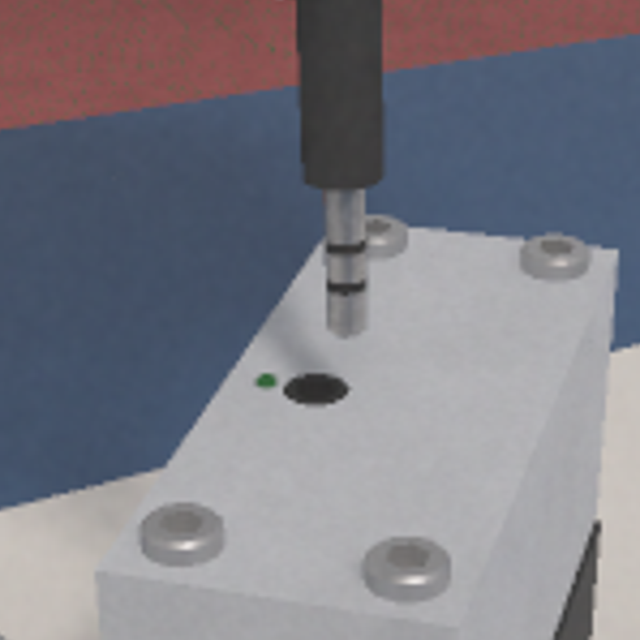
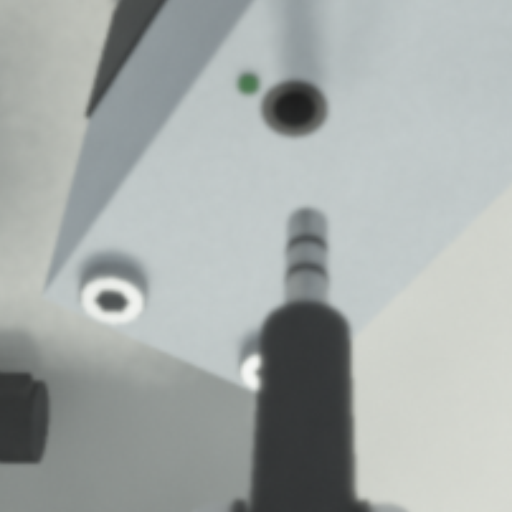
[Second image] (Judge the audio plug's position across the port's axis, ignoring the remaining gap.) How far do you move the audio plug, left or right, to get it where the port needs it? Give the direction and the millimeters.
1.1 mm left

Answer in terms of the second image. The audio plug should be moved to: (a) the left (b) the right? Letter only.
a

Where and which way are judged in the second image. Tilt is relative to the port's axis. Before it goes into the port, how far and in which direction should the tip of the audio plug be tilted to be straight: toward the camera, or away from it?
2° toward the camera

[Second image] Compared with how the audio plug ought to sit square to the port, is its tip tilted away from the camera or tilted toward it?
Away from the camera

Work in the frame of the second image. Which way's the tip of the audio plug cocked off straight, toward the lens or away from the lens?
Away

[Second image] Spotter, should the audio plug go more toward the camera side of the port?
Yes

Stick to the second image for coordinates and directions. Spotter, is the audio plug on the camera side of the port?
No

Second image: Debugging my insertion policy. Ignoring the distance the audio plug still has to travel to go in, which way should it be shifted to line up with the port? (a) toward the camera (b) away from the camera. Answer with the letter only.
a
